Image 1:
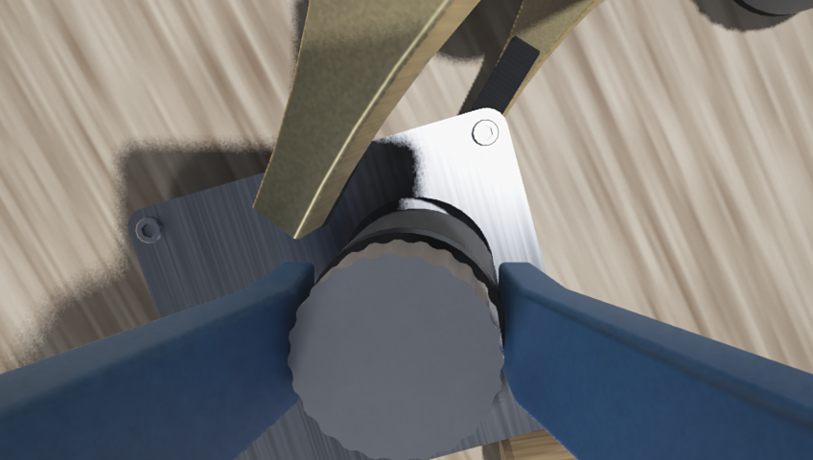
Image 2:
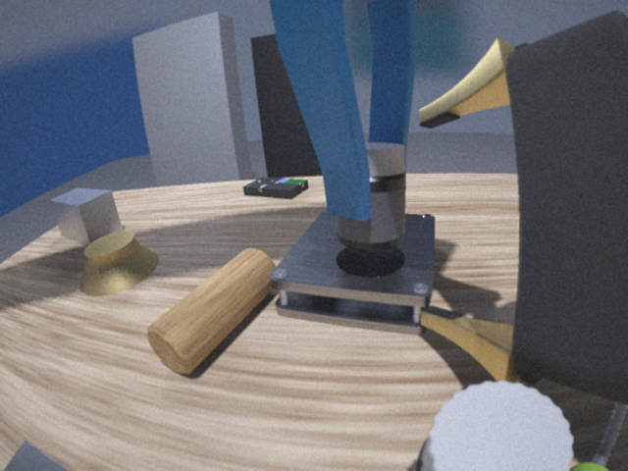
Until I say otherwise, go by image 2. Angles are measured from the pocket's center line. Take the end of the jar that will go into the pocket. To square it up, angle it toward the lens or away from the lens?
Away from the lens
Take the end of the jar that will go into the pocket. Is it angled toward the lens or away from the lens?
Toward the lens
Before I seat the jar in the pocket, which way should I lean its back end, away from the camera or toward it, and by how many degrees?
Toward the camera, by 5 degrees.
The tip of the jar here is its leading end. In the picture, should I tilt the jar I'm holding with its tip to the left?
No
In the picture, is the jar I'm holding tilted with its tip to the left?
Yes
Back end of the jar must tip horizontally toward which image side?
Left
